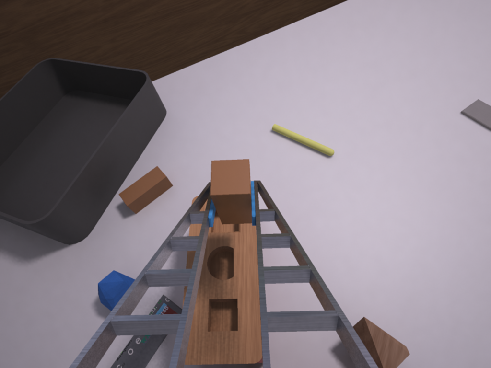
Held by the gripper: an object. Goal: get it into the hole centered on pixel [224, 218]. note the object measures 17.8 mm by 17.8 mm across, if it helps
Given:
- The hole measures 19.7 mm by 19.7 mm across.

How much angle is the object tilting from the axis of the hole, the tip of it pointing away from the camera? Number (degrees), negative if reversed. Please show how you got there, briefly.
Tip at (237, 209)
30 mm back along its center line: (233, 189)
If it were straight, that would be at (233, 183)
The difference has a component of 5.4 px towards the camera
At about 1.7 px/mm, that's 5.4 / 1.7 = 3.2 mm
Its tail end leans asin(3.2 / 30) = 6° that way, so its tip points away from the camera
So: 6
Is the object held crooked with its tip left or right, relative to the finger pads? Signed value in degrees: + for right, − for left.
0
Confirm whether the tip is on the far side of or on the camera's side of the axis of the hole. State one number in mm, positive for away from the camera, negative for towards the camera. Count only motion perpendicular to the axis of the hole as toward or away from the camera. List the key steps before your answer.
Tip at (237, 209), hole at (224, 218)
Gap along the axis ≈ 34.6 mm
Pushed straight in, it lands at (240, 231)
Its miss has a component of 15.3 px towards the camera
Scale that way ≈ 1.3 px/mm
Offset = 15.3 / 1.3 = 11.8 mm
So: -11.8
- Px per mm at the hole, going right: 1.4
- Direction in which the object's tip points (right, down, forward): [0.04, 0.42, 0.91]
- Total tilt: 6°
